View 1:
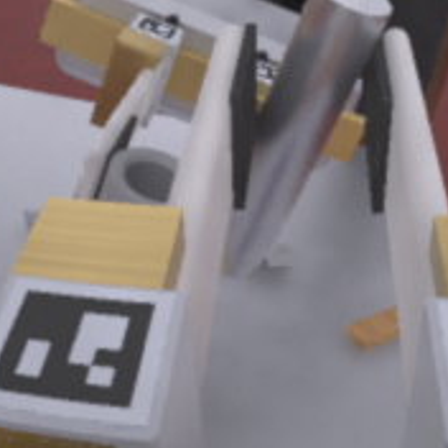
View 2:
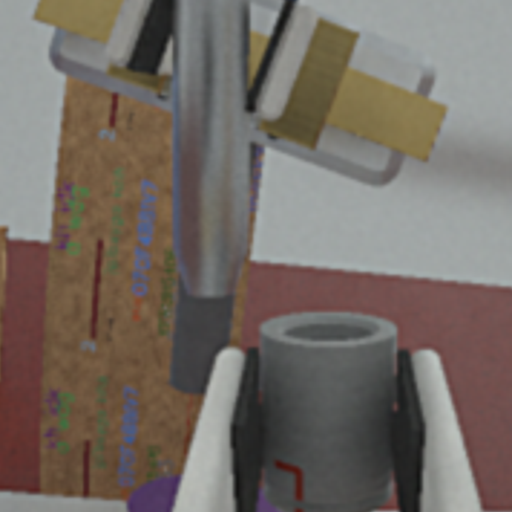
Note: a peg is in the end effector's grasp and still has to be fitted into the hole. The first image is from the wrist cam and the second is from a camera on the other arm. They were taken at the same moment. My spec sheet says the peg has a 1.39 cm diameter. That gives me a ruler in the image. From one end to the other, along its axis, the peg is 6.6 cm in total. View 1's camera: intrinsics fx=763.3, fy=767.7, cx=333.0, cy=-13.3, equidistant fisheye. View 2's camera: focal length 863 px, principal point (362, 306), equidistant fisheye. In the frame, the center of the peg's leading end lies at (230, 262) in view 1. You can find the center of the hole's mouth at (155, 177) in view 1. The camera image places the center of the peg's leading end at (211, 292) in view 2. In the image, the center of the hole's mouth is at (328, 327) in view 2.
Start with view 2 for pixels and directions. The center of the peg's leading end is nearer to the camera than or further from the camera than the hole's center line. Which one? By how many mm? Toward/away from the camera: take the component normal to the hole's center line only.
Further, 21.6 mm

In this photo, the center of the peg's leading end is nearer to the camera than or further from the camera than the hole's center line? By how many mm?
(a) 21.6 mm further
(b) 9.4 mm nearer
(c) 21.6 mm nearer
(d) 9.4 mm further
a

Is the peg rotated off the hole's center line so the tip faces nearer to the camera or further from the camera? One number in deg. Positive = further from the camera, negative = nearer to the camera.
-1
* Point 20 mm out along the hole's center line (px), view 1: (179, 109)
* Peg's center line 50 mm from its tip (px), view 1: (319, 70)
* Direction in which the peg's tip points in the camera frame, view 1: [-0.38, 0.85, 0.35]
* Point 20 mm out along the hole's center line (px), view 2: (329, 202)
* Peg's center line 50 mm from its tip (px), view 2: (211, 15)
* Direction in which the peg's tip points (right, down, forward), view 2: [-0.02, 0.98, 0.20]
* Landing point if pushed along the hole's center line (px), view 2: (211, 299)
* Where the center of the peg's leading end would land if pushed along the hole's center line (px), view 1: (228, 266)
